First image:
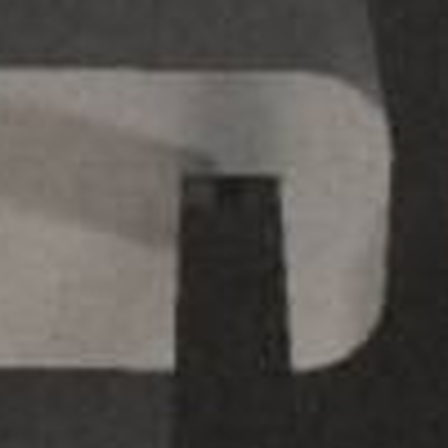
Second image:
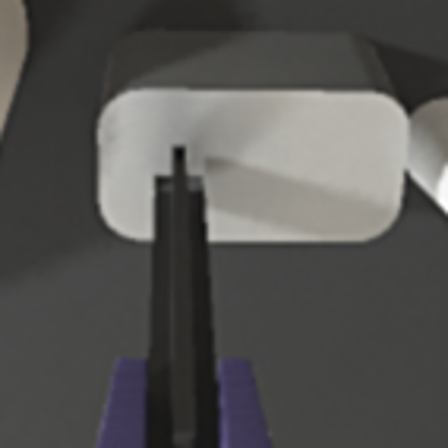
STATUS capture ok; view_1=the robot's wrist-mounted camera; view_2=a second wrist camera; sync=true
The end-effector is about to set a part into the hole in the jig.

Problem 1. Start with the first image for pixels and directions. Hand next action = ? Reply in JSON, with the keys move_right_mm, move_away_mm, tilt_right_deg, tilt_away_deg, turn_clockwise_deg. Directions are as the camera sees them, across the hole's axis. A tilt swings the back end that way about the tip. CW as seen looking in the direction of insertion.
{"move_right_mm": 0.0, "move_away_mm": 0.1, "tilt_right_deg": 0, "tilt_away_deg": 0, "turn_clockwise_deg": 0}
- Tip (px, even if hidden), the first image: [229, 246]
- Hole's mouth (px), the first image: [229, 222]
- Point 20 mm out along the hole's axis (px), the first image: [230, 312]
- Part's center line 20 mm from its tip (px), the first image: [231, 342]
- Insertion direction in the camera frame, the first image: [-0.01, -0.46, 0.89]
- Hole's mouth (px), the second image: [179, 169]
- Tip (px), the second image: [179, 183]
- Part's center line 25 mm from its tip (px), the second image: [180, 243]
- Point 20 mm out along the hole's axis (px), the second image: [180, 215]
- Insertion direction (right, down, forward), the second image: [-0.02, -0.47, 0.88]
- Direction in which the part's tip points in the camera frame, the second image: [-0.01, -0.46, 0.89]
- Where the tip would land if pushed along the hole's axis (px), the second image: [179, 170]
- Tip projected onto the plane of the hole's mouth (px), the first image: [229, 221]
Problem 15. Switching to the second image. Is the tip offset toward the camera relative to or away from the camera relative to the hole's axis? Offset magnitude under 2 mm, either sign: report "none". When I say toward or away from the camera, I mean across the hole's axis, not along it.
none
